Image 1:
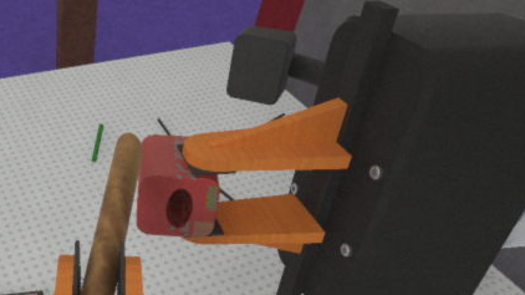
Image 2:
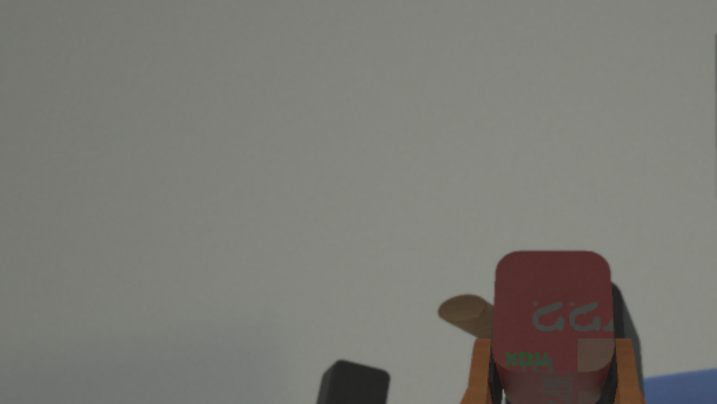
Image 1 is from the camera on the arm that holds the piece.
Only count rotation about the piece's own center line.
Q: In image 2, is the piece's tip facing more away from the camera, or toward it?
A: Toward
